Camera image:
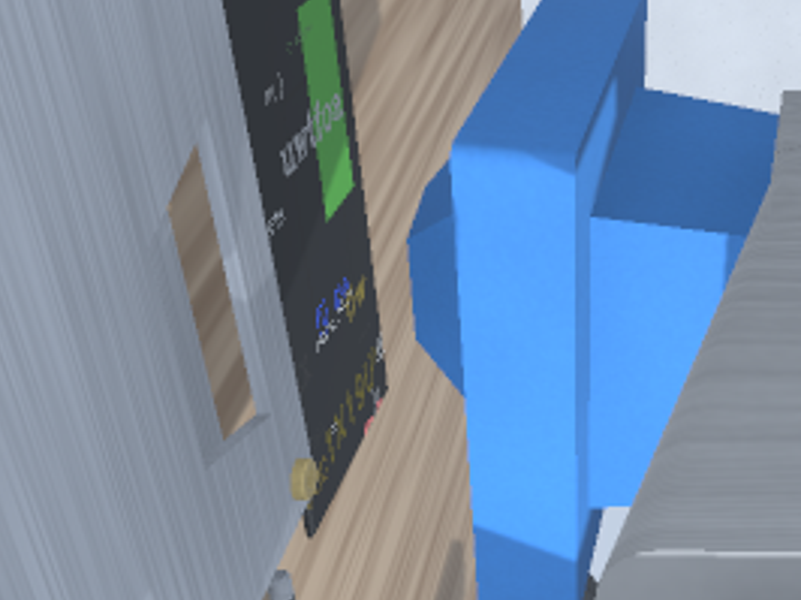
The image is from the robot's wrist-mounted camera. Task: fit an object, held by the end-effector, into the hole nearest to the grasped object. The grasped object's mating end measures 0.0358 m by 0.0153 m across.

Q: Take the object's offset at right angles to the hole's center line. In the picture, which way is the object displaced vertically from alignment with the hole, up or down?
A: Up
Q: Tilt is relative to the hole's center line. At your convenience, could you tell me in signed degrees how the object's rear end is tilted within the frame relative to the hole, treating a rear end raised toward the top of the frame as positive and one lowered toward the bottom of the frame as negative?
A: -3.2°
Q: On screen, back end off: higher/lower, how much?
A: Lower, 3.2°
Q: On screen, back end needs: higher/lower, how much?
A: Higher, 3.2°
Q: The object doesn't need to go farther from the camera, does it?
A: No, it doesn't.
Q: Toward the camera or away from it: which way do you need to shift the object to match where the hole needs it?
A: Toward
